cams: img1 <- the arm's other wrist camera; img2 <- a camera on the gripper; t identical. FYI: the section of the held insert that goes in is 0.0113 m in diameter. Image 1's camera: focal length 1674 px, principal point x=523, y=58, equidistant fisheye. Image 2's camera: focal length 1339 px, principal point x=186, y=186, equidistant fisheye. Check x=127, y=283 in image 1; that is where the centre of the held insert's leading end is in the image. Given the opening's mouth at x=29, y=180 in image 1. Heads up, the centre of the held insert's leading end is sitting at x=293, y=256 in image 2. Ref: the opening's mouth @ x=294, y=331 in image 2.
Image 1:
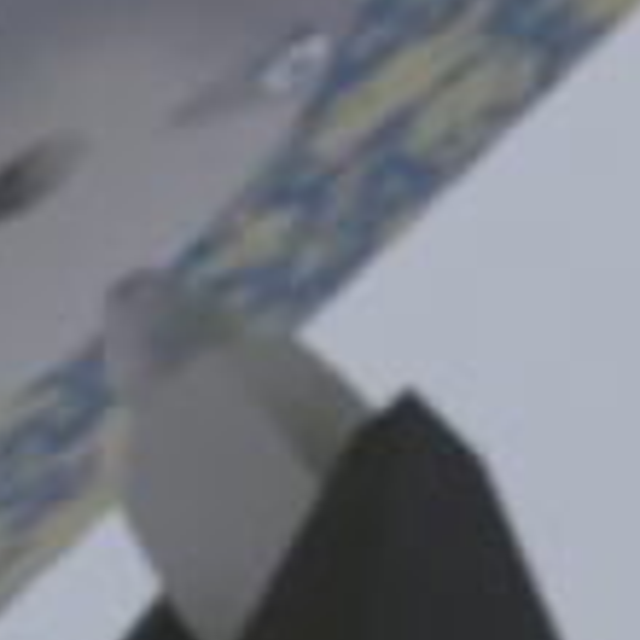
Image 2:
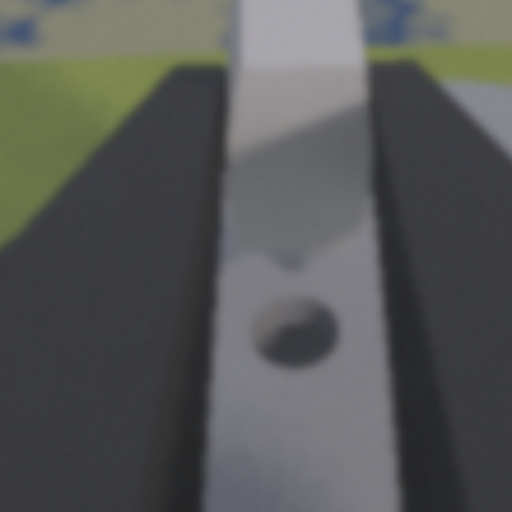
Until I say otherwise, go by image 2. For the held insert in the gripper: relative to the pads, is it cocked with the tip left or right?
left
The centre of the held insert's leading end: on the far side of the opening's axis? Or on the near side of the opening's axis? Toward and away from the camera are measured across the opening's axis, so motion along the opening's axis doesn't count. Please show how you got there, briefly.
Image 2: tip at x=293, y=256, opening at x=294, y=331
Image 1: tip at x=127, y=283, opening at x=29, y=180
Let g be the gap along the axis, d the offset away from image 2's camera, and s the offset to the right in image 2
s ≈ 0.0 mm
In image 2 it looks 9.2 mm out along the axis: 0.59 g + 0.81 d = 9.2
In image 1 it looks 10.9 mm out along the axis: 0.94 g + 0.3 d + 0.14 s = 10.9
Solving: g = 10.4 mm, d = 3.8 mm
Final answer: far side
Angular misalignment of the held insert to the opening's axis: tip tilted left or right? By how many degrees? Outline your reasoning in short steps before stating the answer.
Tip at x=293, y=256
30 mm back along its center line: x=297, y=76
If it were straight, that would be at x=288, y=78
The difference has a component of 8.4 px right
At about 9.4 px/mm, that's 8.4 / 9.4 = 0.9 mm
Its rear end leans asin(0.9 / 30) = 2° that way, so its tip points left
Final answer: left, 2°
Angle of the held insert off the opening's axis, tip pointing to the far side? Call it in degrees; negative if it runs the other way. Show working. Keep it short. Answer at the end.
If it were straight, the held insert would be seen about 39° from end-on
It's seen about 40° from end-on
Its rear end leans 40 - 39 = 1° to the far side, so its tip points to the near side
Final answer: -1
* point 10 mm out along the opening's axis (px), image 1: x=100, y=283
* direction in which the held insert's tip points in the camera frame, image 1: [-0.60, -0.77, 0.20]
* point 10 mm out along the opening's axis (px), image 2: x=293, y=283
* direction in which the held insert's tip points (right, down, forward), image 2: [0.04, 0.68, 0.73]
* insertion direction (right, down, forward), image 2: [0.07, 0.67, 0.74]
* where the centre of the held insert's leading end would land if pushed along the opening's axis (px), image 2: x=294, y=307
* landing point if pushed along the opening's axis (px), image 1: x=54, y=180
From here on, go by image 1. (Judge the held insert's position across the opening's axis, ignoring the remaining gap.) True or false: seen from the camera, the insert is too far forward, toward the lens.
False
